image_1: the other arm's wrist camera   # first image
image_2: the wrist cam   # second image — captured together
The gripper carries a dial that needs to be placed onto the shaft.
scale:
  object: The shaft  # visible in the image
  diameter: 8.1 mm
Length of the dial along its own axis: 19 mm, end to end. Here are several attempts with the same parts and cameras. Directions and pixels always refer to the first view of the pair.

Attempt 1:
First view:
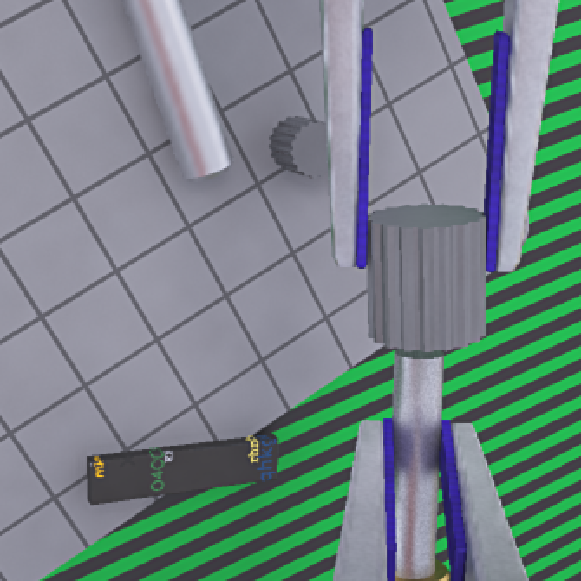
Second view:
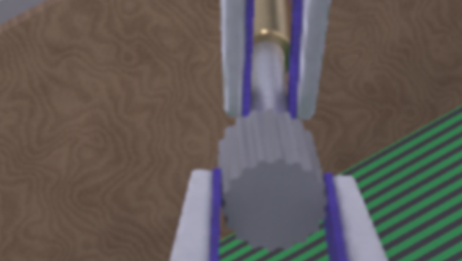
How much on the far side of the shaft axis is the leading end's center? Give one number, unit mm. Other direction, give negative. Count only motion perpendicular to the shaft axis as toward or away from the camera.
-1
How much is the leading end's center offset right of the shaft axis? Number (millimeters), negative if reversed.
1
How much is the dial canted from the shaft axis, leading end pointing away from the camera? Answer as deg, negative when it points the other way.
5

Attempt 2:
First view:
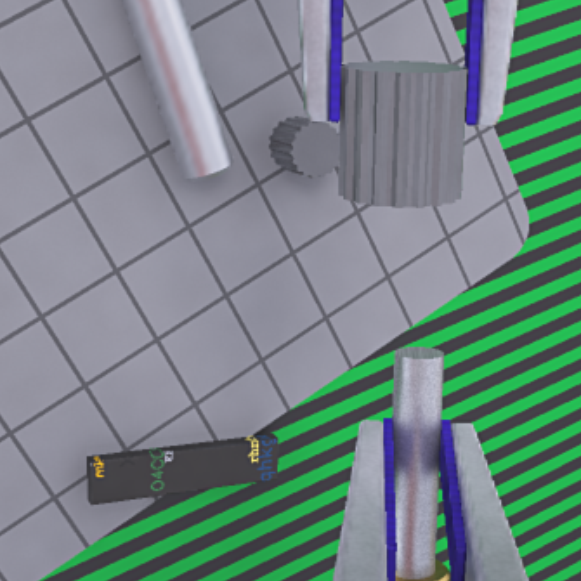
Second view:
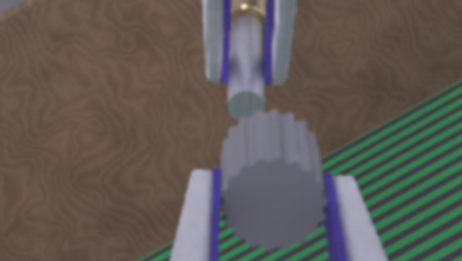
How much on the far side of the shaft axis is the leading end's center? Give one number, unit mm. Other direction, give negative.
-6
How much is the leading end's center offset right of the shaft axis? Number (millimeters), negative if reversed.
-4
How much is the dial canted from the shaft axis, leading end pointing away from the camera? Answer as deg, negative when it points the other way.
5
